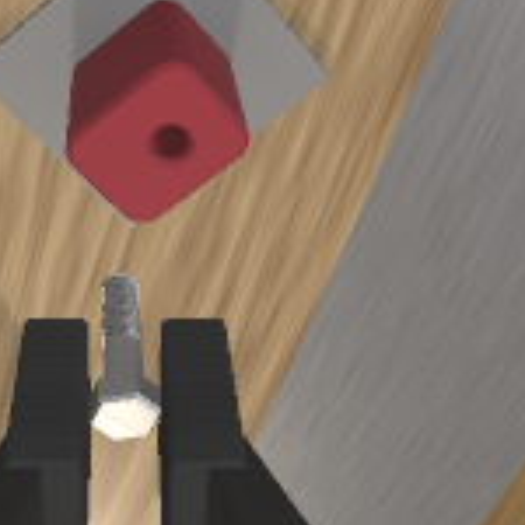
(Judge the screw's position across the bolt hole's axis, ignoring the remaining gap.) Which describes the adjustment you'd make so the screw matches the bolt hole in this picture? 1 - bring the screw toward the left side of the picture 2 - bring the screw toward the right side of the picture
2
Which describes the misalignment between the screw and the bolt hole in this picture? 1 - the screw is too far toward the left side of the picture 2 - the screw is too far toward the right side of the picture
1
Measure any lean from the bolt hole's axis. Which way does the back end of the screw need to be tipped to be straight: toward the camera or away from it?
The back end needs to be tipped toward the camera.
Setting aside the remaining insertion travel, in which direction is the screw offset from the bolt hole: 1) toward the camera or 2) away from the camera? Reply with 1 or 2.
2
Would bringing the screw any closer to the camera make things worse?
No
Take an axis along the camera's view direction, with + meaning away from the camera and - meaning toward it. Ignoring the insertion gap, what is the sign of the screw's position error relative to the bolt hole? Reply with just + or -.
+
